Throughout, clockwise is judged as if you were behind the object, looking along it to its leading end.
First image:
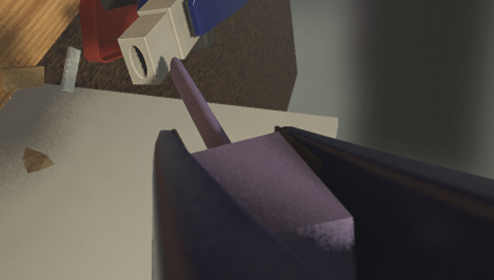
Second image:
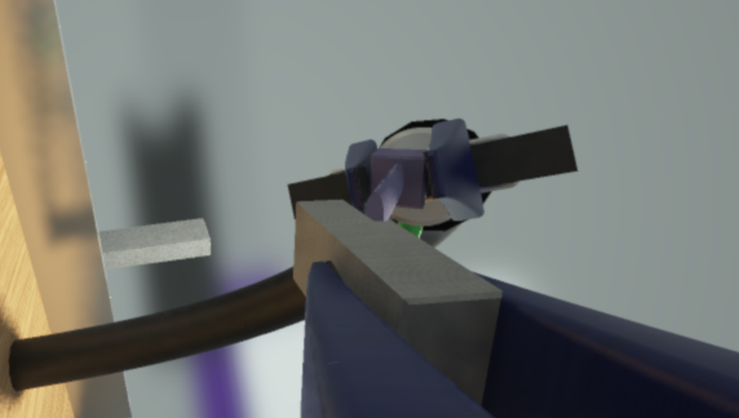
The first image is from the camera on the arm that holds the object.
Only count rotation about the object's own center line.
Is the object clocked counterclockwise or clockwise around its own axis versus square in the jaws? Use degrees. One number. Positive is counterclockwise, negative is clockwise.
+16
